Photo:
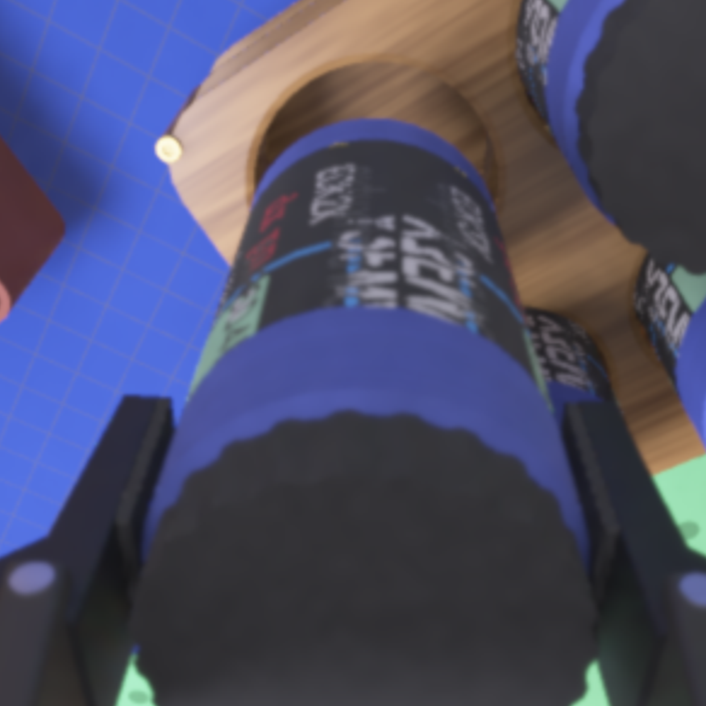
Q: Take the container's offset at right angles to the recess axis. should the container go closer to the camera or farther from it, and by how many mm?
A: closer to the camera, 5.8 mm
